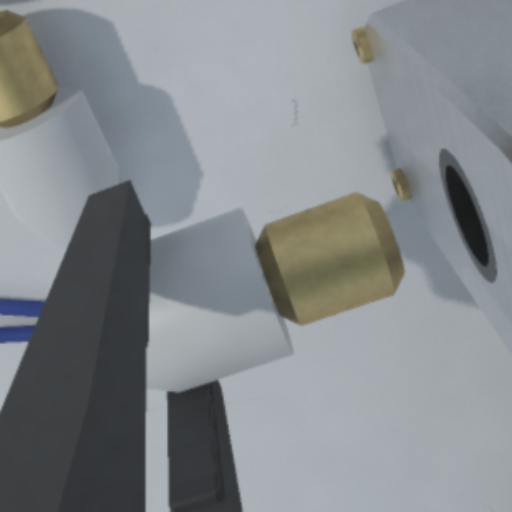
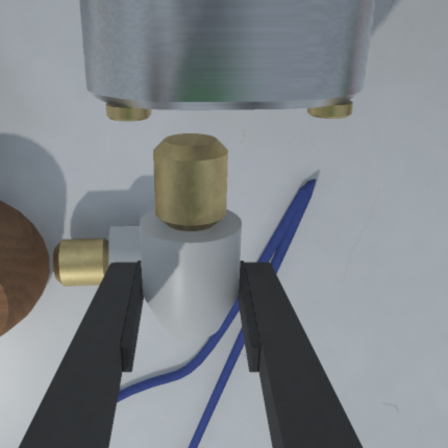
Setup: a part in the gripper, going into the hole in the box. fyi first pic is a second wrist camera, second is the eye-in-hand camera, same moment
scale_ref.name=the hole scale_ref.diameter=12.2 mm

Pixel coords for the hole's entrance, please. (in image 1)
(466, 215)
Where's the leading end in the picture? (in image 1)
(390, 237)
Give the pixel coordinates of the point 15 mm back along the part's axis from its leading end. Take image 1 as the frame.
(259, 283)
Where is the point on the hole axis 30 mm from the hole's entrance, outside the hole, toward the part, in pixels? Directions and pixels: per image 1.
(215, 302)
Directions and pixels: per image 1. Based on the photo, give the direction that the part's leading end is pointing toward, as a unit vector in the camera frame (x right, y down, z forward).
[0.93, -0.33, -0.16]
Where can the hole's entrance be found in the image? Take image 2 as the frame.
(208, 75)
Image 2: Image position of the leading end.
(190, 139)
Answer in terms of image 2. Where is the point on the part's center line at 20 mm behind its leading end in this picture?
(190, 253)
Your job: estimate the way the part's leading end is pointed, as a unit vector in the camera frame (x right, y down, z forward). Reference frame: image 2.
[0.00, -0.90, -0.43]
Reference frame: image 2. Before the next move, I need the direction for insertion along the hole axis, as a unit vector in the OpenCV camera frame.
[0.00, -0.90, -0.43]
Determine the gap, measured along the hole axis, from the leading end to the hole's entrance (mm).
9.2
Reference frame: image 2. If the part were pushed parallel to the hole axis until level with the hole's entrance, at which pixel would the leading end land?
(190, 78)
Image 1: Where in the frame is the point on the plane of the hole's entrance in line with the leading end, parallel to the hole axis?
(474, 208)
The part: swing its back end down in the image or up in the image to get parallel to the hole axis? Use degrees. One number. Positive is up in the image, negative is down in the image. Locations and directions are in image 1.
0
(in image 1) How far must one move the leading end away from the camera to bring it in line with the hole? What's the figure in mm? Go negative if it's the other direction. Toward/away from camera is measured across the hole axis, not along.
5.2
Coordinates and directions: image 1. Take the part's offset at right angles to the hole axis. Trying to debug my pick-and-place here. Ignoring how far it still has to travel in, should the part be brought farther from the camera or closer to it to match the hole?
Farther
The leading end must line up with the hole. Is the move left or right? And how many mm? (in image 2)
2.8 mm right
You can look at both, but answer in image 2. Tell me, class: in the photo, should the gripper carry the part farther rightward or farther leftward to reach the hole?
It should carry it farther rightward.
